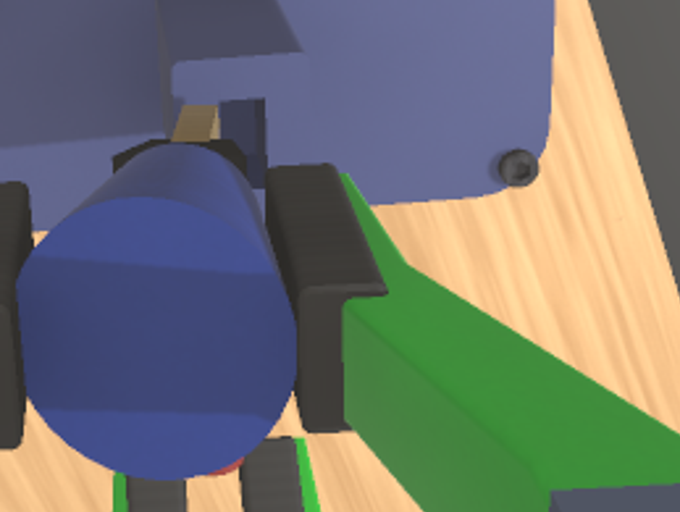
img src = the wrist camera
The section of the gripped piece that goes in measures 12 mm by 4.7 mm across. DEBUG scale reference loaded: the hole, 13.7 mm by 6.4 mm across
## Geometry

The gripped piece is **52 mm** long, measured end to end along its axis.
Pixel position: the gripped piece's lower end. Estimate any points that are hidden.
(202, 145)

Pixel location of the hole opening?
(243, 145)

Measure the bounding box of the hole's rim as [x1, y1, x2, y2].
[218, 97, 268, 191]

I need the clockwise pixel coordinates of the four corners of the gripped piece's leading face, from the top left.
(184, 105), (217, 105), (220, 184), (188, 184)

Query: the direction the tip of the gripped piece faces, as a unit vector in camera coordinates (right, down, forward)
[0.17, -0.28, 0.95]

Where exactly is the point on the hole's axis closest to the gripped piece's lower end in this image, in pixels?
(246, 154)

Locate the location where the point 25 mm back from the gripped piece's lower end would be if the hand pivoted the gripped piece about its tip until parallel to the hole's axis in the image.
(223, 232)

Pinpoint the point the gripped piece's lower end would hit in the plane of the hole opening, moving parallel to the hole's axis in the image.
(200, 136)

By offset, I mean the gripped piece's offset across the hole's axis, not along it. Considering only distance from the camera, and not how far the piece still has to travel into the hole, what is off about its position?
It is too close to the camera

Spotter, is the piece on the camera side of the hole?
Yes

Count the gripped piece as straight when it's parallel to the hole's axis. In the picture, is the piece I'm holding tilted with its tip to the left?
No

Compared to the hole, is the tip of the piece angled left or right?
Right.

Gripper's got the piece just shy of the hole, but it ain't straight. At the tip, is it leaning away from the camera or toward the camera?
Away
